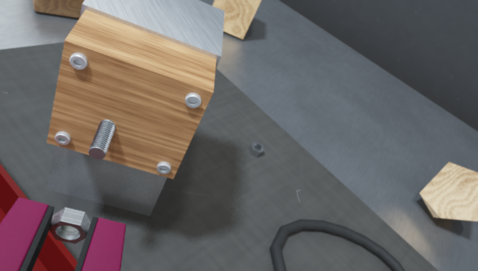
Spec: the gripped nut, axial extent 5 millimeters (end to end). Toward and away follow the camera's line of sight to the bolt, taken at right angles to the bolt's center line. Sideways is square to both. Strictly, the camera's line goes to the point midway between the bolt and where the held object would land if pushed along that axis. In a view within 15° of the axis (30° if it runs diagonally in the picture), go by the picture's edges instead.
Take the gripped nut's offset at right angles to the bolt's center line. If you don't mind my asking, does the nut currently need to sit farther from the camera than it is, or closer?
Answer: closer
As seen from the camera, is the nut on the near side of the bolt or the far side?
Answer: far
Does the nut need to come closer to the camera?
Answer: Yes.
